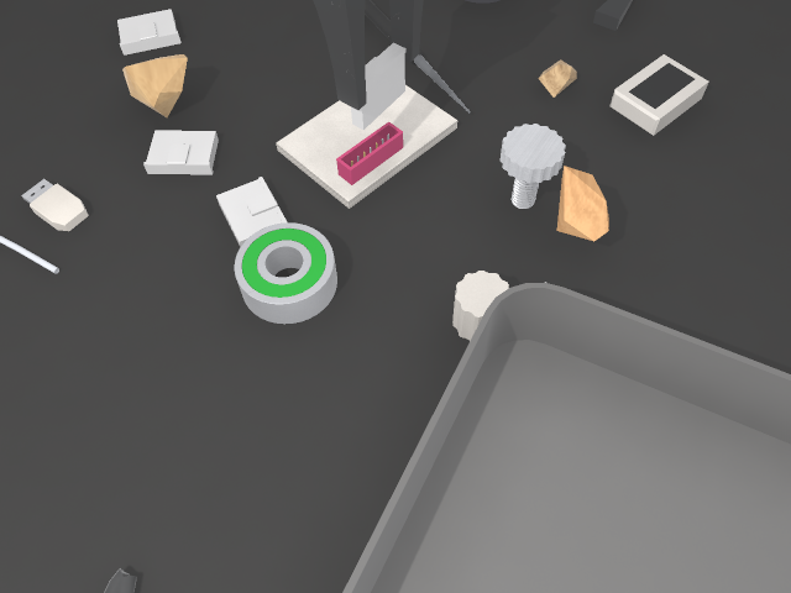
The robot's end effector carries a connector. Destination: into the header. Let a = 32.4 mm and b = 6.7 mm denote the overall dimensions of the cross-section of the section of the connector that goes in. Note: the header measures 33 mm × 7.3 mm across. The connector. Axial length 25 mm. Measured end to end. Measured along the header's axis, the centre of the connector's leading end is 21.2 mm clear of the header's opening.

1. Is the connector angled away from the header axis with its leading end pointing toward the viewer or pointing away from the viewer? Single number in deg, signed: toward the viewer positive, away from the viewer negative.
1
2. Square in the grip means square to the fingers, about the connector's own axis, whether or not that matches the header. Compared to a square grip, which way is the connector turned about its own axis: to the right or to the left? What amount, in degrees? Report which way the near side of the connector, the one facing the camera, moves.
0 deg
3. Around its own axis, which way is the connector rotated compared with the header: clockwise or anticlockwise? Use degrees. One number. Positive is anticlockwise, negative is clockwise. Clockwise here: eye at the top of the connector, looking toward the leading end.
9
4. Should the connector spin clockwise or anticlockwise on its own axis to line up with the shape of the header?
Clockwise
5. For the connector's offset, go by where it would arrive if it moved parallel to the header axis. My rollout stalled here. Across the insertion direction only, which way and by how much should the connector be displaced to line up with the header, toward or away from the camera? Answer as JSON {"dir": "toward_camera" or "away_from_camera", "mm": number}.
{"dir": "toward_camera", "mm": 3.3}
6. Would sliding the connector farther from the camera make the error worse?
Yes
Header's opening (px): (370, 145)
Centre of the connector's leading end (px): (379, 108)
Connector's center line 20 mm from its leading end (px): (377, 74)
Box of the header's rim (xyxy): [340, 124, 399, 167]
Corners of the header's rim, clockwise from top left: (340, 159), (388, 124), (399, 132), (350, 167)
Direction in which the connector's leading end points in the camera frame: [0.02, 0.55, 0.84]
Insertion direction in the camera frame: [0.02, 0.54, 0.84]
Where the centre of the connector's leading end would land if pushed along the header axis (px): (380, 140)
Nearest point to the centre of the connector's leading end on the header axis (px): (368, 113)
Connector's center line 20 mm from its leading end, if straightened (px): (377, 74)
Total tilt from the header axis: 1 deg
